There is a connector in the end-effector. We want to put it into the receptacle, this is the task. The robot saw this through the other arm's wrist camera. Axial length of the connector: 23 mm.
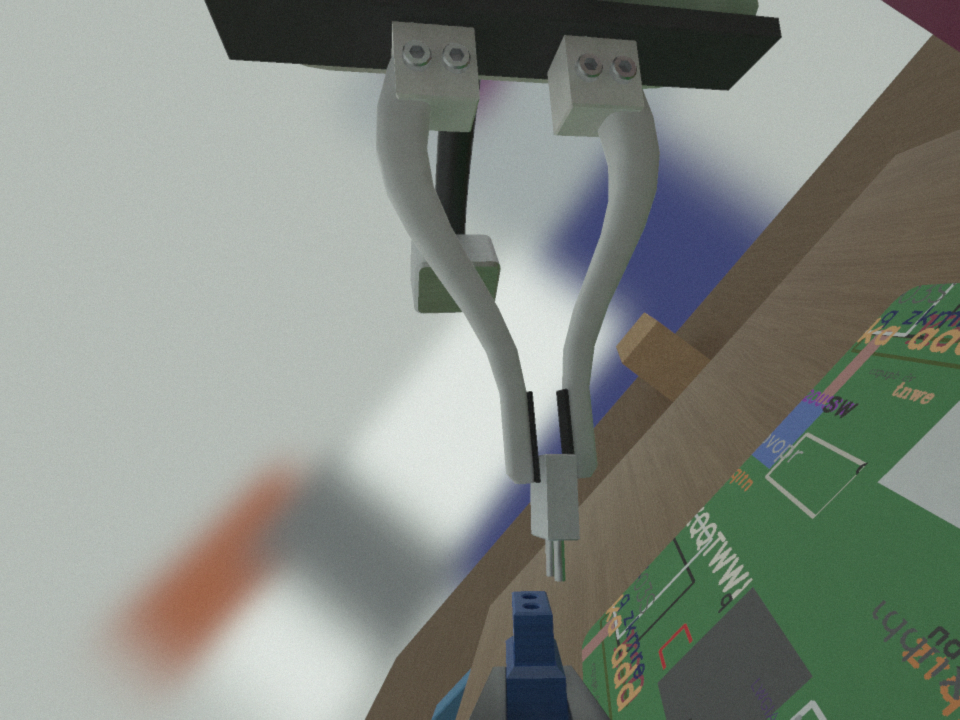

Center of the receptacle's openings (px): (530, 600)
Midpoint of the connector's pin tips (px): (555, 578)
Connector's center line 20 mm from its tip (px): (552, 470)
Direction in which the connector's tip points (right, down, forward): [0.00, 0.97, -0.25]
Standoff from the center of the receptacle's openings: 2.4 mm
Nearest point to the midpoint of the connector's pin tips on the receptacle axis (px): (530, 586)
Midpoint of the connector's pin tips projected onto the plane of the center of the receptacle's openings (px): (556, 591)
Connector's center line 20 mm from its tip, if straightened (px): (550, 471)
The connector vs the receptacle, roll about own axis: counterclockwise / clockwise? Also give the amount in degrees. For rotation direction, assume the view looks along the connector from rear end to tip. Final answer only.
Counterclockwise, 13°
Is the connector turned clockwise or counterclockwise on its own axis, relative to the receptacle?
Counterclockwise
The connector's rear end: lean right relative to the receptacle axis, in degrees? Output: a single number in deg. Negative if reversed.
1
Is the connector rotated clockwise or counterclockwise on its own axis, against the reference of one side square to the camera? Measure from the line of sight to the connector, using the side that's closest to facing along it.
Counterclockwise
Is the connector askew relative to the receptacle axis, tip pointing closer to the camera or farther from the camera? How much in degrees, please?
Closer, 6°
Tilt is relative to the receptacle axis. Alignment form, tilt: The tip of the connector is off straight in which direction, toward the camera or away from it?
The tip is off straight by 6° toward the camera.
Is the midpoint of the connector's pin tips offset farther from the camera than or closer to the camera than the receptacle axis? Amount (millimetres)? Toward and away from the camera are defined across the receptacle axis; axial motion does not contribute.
Farther, 5.2 mm
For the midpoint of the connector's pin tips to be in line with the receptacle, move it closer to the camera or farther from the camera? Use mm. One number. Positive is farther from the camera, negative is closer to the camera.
-5.2
